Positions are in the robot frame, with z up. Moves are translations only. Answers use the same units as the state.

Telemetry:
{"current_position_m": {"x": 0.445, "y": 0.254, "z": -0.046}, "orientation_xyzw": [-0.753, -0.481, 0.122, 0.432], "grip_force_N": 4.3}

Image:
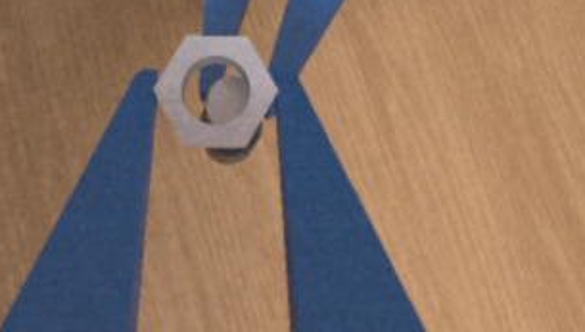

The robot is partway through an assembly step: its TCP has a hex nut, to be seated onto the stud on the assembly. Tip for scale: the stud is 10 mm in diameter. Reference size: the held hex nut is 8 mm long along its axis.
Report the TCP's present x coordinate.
0.445
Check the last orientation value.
[-0.753, -0.481, 0.122, 0.432]
